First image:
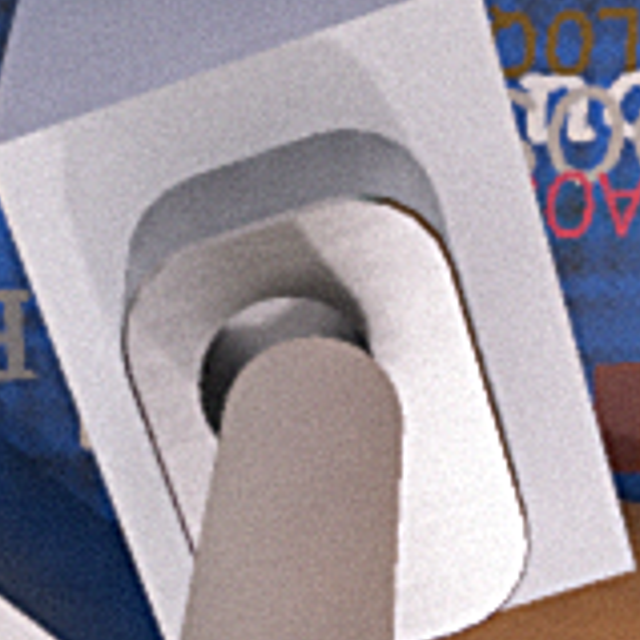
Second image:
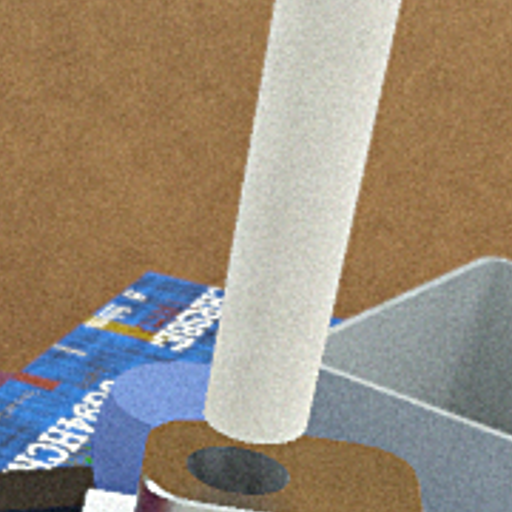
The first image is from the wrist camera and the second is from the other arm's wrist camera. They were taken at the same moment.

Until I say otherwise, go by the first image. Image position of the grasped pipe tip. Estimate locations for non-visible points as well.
(313, 424)

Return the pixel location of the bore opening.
(288, 385)

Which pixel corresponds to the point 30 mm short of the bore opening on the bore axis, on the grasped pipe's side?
(296, 507)

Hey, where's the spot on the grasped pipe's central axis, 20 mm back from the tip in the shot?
(303, 509)

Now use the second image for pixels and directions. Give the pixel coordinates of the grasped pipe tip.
(255, 417)

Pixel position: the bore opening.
(237, 469)

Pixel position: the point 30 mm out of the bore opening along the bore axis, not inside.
(273, 301)

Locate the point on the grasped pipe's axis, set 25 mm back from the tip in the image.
(282, 278)

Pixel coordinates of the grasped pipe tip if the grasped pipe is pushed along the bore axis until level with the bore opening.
(244, 465)

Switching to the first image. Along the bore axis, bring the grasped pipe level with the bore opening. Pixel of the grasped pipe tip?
(310, 390)

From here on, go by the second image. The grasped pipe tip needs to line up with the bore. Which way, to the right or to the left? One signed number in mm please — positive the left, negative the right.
+1.0

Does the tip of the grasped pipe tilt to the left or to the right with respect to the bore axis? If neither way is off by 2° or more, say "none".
none

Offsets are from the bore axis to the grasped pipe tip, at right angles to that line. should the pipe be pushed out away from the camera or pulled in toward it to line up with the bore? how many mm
pulled in toward the camera, 2.0 mm

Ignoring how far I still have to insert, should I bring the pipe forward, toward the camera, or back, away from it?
I should bring it forward.

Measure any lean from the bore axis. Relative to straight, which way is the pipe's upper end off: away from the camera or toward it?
Its upper end is off toward the camera.

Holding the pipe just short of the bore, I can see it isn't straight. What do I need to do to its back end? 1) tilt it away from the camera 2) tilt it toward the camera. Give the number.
1
